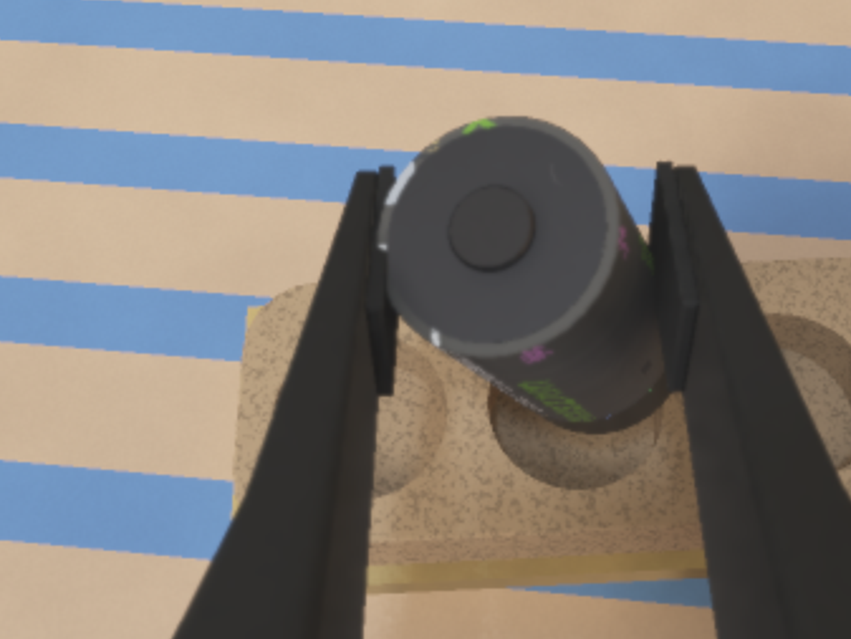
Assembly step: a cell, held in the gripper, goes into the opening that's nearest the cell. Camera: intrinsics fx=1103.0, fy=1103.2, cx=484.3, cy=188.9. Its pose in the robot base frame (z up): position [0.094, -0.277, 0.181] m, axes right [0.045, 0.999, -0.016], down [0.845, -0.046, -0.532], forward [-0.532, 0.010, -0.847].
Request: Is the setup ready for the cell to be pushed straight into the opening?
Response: Not yet. Swing the cell's rear end 14.2 degrees right and 13.5 degrees away from the camera, pivoting on its tip. Shift the cell 1.7 mm left and 3.3 mm toward the camera. Then guide it straight in.
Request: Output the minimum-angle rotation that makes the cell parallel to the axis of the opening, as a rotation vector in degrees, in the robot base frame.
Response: [-17, -9, 0]
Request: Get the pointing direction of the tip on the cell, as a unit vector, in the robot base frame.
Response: [-0.16, 0.29, -0.94]
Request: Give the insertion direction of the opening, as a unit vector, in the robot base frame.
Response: [0.00, 0.00, -1.00]
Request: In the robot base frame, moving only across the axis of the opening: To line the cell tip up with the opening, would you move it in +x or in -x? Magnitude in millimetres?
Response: +x, 2.8 mm
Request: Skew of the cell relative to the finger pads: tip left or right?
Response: right
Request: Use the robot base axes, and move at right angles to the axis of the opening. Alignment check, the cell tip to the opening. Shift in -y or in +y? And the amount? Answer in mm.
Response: -y, 2.4 mm
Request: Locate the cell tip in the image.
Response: [596, 342]
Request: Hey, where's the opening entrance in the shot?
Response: [575, 403]
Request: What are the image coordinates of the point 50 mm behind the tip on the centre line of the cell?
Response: [493, 230]
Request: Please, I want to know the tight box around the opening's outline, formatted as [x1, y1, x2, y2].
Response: [487, 323, 662, 489]
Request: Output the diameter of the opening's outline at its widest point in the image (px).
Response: 176 px
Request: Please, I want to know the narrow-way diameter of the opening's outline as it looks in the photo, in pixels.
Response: 164 px
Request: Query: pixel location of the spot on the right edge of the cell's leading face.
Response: [687, 353]
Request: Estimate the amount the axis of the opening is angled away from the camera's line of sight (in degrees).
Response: 21.5 degrees
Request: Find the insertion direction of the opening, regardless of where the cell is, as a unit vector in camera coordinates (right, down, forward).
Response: [0.02, 0.53, 0.85]
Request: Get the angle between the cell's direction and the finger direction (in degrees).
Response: 65.6 degrees
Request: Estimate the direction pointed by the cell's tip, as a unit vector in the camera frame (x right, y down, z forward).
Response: [0.30, 0.35, 0.89]
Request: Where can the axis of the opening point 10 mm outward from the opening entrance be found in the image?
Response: [578, 377]
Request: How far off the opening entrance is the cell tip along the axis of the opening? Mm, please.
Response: 15.8 mm
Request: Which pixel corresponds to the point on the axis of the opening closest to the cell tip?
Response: [580, 361]
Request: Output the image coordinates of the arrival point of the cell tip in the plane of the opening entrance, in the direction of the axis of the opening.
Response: [588, 384]
